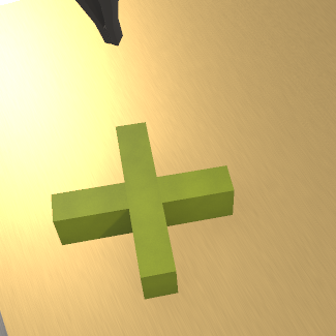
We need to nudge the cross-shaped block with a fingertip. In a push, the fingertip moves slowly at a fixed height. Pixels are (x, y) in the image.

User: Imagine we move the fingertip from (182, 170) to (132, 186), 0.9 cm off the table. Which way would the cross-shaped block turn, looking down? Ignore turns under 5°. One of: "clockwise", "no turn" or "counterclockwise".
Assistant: counterclockwise
